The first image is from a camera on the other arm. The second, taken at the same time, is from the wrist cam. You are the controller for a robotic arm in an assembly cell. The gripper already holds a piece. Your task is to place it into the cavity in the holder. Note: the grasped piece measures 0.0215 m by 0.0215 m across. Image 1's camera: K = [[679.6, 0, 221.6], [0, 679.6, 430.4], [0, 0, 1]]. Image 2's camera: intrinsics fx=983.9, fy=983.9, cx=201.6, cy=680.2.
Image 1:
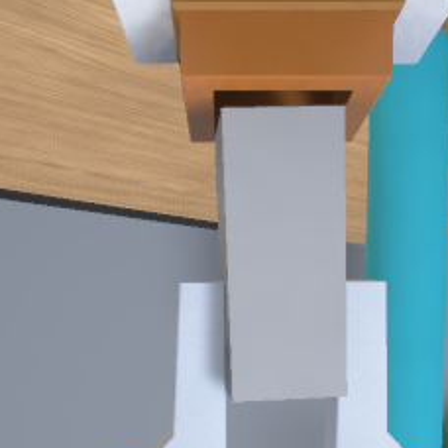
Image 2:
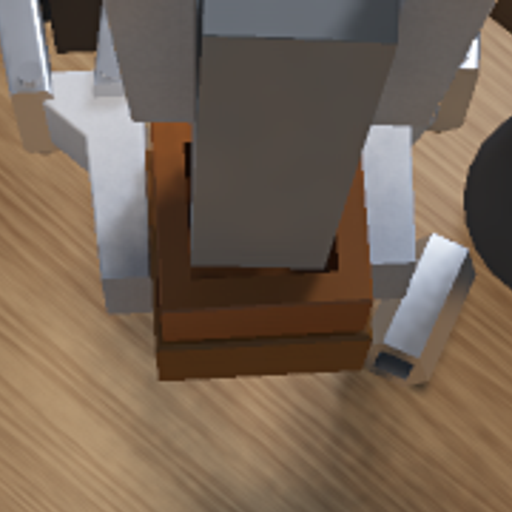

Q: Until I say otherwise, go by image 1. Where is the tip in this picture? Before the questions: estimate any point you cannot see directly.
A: x=274, y=123

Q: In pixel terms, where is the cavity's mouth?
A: x=277, y=114

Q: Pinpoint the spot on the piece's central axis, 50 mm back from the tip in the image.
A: x=281, y=386

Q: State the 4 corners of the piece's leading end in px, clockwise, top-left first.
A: x=221, y=107, x=344, y=104, x=318, y=137, x=214, y=140

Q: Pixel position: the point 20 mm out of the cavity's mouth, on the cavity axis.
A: x=276, y=223

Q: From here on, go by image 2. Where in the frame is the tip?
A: x=257, y=203

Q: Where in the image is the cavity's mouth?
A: x=260, y=206

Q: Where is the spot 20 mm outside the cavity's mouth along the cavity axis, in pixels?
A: x=268, y=123

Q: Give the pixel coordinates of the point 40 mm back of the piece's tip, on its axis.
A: x=288, y=21

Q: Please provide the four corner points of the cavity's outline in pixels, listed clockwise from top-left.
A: x=183, y=142, x=328, y=134, x=339, y=271, x=191, y=279

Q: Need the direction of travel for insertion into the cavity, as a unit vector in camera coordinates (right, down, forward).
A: [0.01, 0.11, 0.99]

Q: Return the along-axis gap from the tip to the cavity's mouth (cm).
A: 0.15 cm

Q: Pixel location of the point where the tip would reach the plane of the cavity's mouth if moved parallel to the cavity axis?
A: x=257, y=208

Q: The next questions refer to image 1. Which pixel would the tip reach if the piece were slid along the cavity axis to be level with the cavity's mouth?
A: x=274, y=115

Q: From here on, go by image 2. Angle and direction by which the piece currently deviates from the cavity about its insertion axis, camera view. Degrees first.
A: 4° clockwise

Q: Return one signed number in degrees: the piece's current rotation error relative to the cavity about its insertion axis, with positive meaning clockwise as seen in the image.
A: 4

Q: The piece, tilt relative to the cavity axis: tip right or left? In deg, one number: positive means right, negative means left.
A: -3

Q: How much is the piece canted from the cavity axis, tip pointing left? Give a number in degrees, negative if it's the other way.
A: 3

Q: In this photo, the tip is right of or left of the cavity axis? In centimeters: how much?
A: Left, 0.05 cm

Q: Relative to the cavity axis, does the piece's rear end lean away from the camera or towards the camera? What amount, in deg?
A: Towards, 2°

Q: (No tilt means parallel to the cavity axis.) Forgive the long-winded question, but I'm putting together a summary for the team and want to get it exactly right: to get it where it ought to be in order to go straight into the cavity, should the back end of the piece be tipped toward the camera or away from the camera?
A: Away

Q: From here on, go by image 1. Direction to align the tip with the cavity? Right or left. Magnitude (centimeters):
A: Right, 0.06 cm

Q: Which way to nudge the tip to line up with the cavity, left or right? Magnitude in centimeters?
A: Right, 0.06 cm
